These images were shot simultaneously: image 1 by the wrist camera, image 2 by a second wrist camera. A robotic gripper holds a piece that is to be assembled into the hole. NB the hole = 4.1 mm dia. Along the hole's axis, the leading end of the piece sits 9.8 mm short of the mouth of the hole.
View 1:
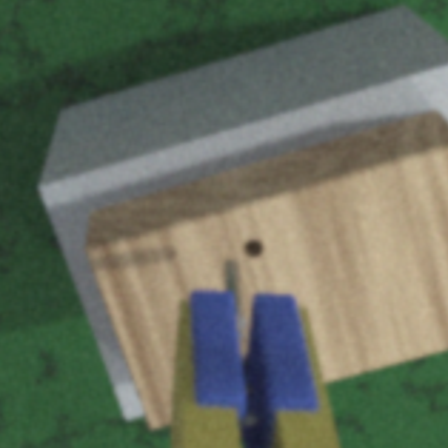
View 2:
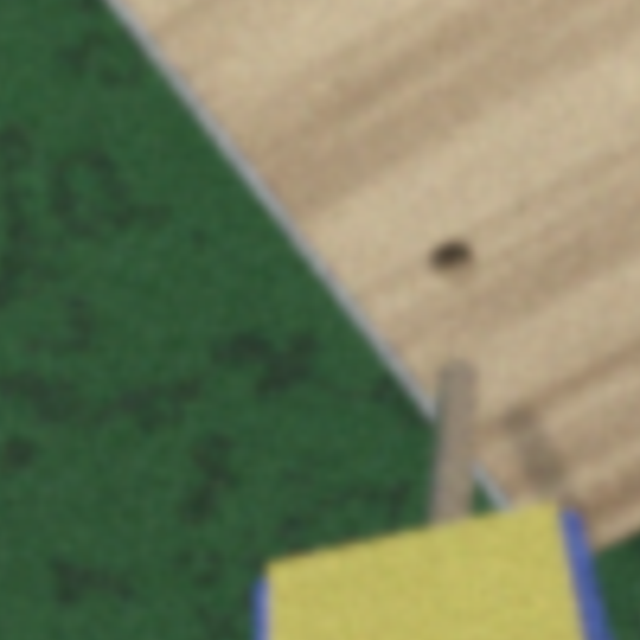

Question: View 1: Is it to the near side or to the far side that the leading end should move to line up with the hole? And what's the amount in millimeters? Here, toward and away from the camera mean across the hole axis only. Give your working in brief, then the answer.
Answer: View 1: leading end at (230, 266), hole at (253, 248)
View 2: leading end at (458, 372), hole at (452, 262)
Let g be the gap along the axis, d the offset away from view 1's camera, and s the offset to the right in view 1
s ≈ -5.0 mm
In view 1 it looks 2.3 mm out along the axis: 0.41 g + 0.91 d + 0.03 s = 2.3
In view 2 it looks 9.1 mm out along the axis: 0.47 g - 0.46 d - 0.75 s = 9.1
Solving: g = 9.7 mm, d = -1.7 mm
Answer: Far side, 1.7 mm
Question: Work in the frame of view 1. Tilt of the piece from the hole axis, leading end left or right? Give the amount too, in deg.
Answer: Right, 2°
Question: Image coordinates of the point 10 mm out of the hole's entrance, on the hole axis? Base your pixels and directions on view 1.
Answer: (258, 270)
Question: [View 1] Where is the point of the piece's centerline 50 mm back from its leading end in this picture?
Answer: (243, 405)
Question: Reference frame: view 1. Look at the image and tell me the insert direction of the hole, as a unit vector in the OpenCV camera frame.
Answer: [0.00, -0.34, 0.94]
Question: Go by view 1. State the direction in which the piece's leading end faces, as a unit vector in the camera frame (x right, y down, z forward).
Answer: [0.03, -0.33, 0.94]
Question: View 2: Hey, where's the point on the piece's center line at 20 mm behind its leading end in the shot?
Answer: (448, 514)
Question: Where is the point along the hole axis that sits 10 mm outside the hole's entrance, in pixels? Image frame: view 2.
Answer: (448, 318)
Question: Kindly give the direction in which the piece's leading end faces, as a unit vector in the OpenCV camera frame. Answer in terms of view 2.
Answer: [0.11, -0.49, 0.86]
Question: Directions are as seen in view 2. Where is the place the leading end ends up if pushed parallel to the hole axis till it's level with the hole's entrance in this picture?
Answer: (461, 315)
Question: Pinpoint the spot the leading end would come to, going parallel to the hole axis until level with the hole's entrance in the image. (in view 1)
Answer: (227, 245)
